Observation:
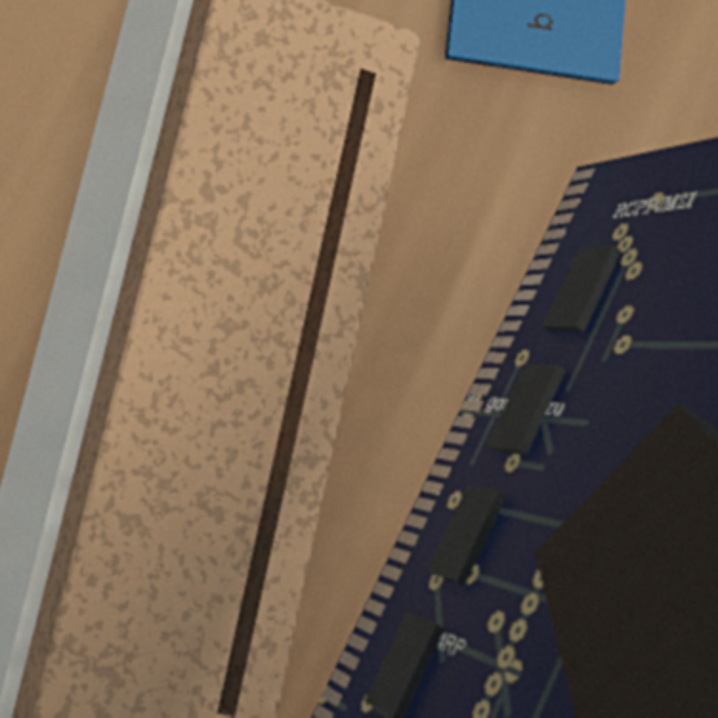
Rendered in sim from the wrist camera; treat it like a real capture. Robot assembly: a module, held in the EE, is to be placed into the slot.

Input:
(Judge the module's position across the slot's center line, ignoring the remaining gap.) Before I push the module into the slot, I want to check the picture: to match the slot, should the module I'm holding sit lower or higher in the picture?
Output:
higher

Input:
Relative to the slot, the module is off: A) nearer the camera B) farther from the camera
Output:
B

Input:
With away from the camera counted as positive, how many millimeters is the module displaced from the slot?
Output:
7 mm

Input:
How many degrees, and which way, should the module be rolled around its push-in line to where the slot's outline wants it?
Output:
16° counterclockwise.

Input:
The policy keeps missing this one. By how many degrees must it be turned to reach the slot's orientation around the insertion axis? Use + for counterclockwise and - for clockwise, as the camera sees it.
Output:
16°
